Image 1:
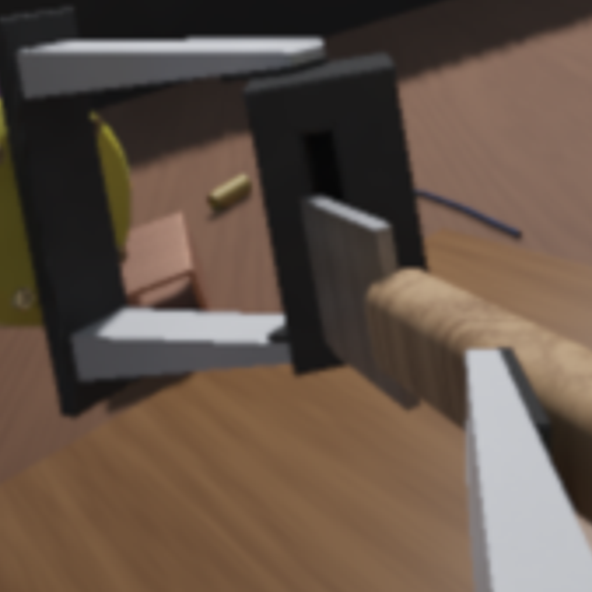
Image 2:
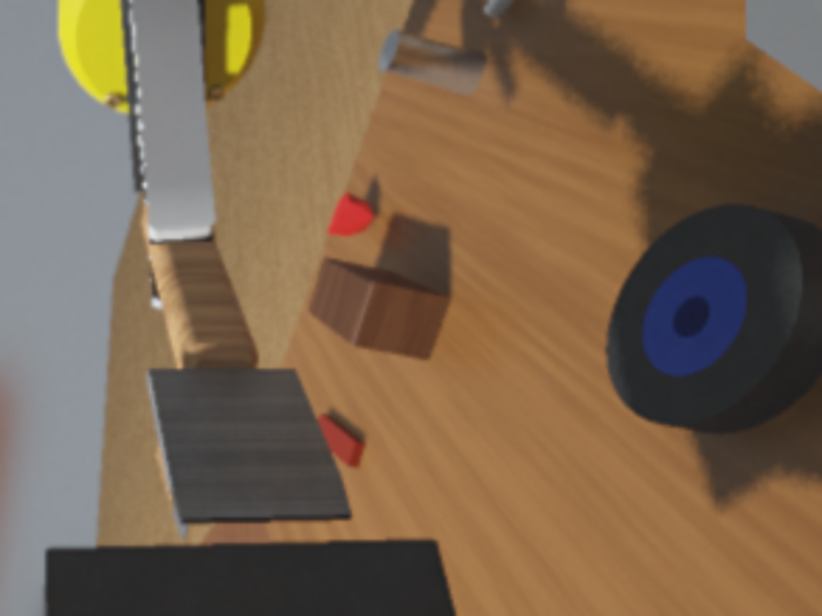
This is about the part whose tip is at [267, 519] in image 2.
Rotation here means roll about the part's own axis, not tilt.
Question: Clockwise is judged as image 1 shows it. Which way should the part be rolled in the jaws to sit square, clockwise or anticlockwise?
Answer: clockwise
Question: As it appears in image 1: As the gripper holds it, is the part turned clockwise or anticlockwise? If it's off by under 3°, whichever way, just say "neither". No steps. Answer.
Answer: anticlockwise
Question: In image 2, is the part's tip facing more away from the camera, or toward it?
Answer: toward
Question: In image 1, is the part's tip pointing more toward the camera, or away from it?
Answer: away
